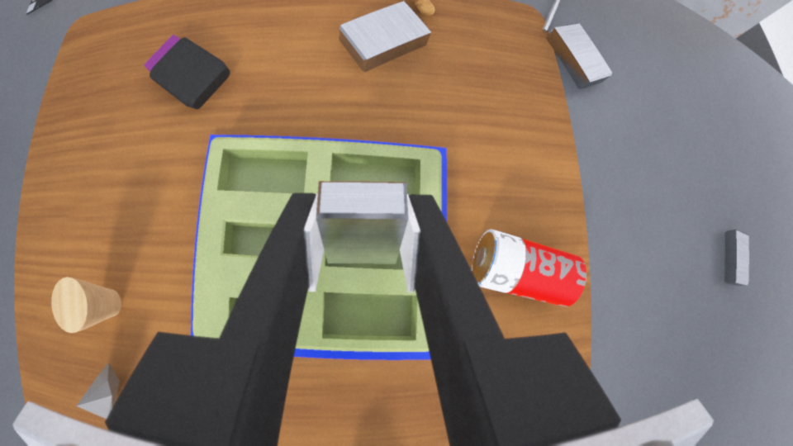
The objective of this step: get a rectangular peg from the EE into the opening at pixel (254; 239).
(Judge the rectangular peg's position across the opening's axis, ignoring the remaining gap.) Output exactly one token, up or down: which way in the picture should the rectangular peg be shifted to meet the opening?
up
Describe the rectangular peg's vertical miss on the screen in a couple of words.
Too far down
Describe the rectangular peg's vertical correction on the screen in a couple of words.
Move it up
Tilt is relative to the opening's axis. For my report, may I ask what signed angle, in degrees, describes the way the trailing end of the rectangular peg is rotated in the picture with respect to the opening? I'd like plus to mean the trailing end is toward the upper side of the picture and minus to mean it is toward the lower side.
+15°
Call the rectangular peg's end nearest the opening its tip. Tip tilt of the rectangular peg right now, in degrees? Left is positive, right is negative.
-3°
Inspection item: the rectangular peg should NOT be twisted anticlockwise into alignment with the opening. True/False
True
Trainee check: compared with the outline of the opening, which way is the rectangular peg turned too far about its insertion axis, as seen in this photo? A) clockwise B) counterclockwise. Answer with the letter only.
B
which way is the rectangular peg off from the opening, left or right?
right
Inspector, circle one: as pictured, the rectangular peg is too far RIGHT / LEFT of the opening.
Right
